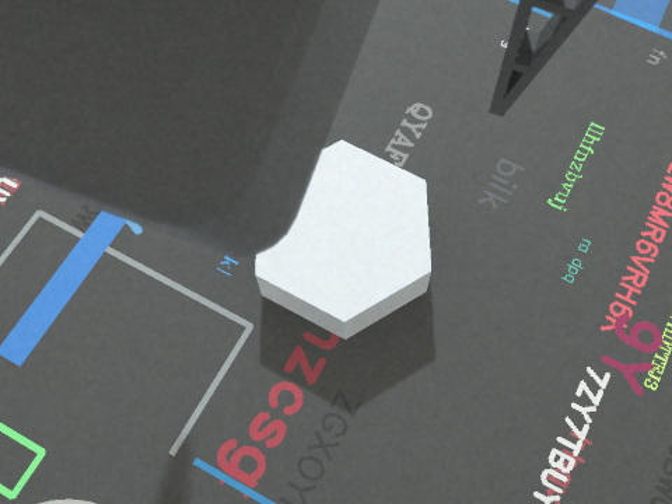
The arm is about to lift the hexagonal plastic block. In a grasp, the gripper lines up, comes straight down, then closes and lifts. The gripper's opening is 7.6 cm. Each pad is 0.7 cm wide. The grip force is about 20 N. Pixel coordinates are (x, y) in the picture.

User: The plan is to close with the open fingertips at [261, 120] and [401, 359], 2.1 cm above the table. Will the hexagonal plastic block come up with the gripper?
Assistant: No.
